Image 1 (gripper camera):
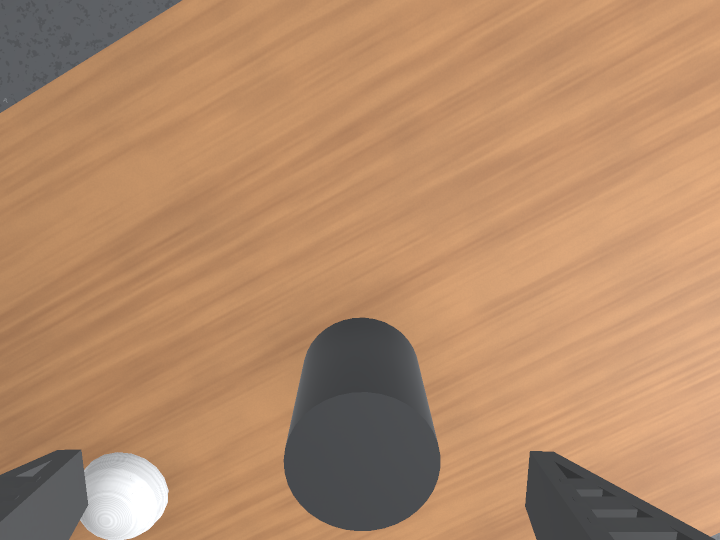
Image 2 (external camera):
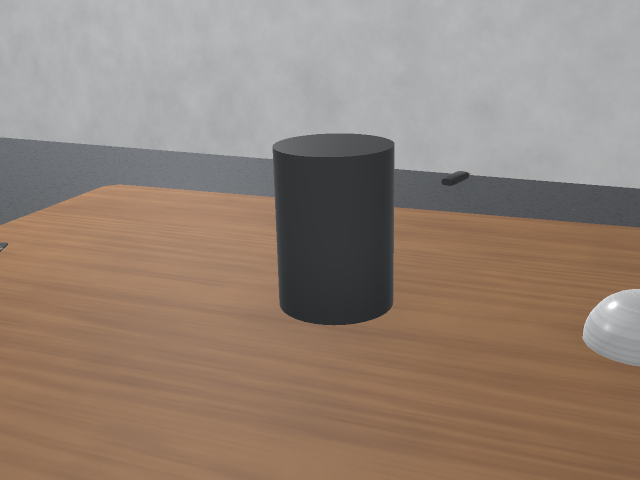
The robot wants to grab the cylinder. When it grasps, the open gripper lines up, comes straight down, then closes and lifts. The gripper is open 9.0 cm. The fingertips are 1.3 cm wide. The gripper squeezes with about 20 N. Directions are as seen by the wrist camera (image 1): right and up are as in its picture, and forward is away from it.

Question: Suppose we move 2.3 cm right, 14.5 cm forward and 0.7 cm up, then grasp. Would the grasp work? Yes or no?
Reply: No

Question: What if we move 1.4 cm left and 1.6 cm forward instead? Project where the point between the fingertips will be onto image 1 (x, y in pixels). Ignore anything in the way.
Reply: (251, 454)

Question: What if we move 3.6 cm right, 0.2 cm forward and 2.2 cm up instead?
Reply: (479, 366)

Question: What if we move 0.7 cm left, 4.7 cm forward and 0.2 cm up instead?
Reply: (295, 413)

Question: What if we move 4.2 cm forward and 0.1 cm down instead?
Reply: (320, 427)
